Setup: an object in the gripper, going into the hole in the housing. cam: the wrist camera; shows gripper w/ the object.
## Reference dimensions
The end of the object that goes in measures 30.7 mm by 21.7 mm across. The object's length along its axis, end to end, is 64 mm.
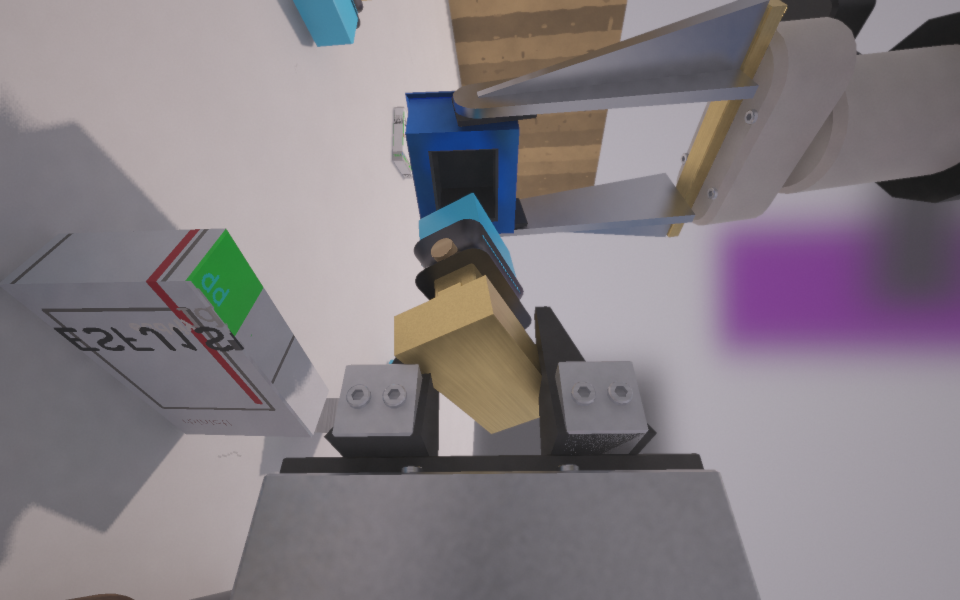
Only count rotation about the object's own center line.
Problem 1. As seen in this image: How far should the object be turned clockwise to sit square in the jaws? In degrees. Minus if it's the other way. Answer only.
25

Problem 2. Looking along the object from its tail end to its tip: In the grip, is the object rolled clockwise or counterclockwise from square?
counterclockwise

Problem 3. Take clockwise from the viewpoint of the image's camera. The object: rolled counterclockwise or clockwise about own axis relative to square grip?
counterclockwise
